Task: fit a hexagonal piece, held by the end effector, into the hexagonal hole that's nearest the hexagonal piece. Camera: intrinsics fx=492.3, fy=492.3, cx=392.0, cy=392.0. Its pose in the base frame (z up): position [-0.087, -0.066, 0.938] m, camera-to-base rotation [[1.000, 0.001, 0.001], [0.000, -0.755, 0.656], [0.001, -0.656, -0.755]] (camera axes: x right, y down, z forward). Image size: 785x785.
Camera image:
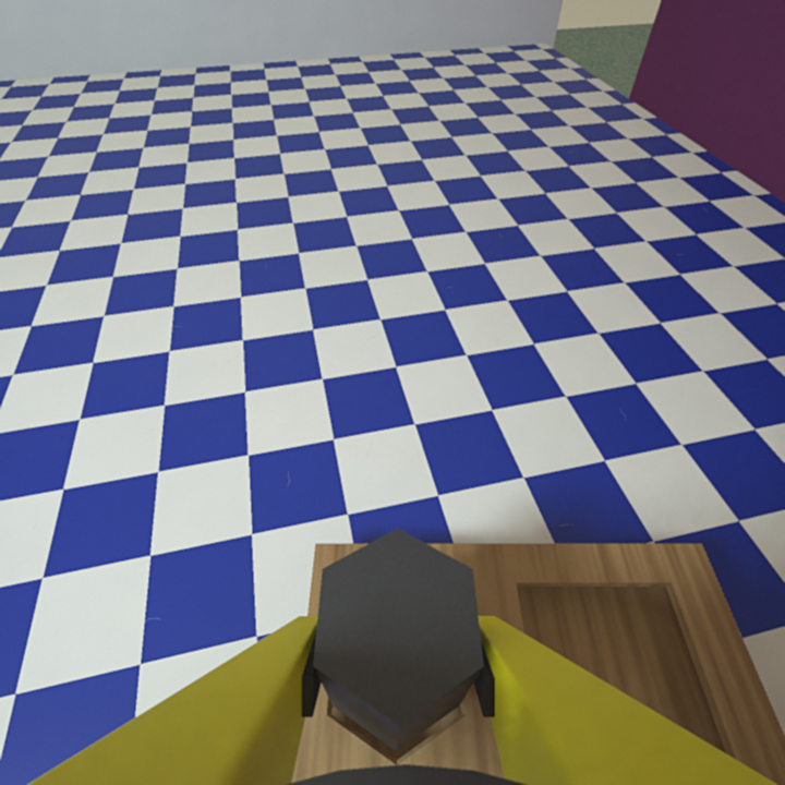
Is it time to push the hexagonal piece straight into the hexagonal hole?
Yes. It's lined up and straight, so slide it straight in.
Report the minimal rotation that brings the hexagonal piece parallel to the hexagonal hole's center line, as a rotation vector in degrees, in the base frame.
[0, 0, 0]
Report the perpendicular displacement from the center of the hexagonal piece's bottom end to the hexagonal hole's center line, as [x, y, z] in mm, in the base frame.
[0.1, -0.4, 0.0]
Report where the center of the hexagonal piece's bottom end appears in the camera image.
x=396, y=665
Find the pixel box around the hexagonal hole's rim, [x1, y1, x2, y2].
[331, 599, 461, 753]
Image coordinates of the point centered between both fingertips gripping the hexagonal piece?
x=396, y=629
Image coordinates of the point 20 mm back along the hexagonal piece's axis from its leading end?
x=396, y=646
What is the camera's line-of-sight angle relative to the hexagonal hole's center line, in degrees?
11.6
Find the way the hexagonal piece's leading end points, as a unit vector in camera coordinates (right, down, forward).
[0.00, 0.66, 0.75]
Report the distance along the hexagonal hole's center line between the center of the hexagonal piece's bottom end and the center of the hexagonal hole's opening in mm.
Can't tell exactly when looking along the axis: probably 0 to 8 mm. A side view would help.
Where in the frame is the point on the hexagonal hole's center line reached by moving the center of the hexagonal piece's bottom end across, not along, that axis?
x=396, y=666
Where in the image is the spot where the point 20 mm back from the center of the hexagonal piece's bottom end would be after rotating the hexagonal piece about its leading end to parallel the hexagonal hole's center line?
x=396, y=646
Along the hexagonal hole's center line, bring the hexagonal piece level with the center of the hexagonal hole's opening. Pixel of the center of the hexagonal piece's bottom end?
x=395, y=668
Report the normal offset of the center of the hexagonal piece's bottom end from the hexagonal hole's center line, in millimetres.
0.4
